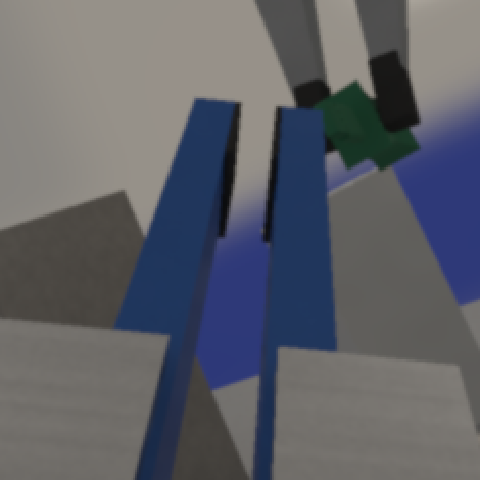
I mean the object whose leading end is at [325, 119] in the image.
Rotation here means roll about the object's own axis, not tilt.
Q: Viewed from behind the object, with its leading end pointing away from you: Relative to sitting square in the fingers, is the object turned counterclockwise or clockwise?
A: clockwise
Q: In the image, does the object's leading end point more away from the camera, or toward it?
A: toward
